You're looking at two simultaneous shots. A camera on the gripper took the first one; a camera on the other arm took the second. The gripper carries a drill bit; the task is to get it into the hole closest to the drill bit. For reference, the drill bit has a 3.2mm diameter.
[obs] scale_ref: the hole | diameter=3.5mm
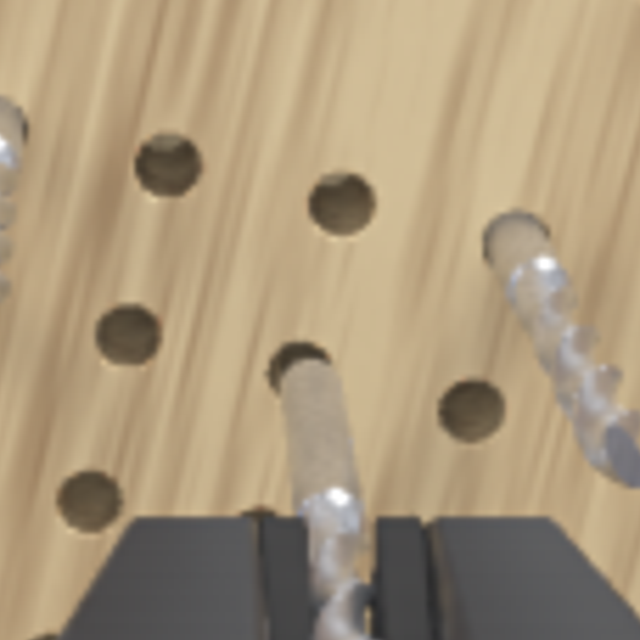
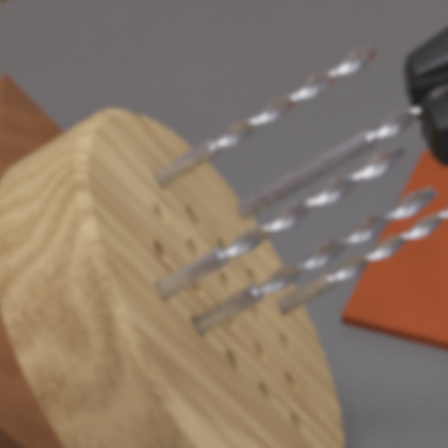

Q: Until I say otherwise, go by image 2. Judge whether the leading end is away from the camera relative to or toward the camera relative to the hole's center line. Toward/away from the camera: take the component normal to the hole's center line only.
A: Toward

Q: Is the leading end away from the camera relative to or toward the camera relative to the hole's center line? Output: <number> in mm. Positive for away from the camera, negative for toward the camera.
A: -1.5
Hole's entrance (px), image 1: [300, 374]
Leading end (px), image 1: [311, 388]
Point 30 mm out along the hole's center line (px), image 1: [336, 532]
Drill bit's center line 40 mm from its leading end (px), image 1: [345, 623]
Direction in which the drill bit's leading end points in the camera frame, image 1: [0.04, -0.25, 0.97]
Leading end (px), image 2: [240, 212]
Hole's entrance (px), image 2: [193, 248]
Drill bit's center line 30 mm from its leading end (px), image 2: [395, 124]
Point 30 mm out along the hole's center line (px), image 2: [343, 160]
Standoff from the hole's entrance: 10.8 mm
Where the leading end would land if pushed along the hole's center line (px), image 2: [187, 243]
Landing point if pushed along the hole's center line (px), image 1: [299, 338]
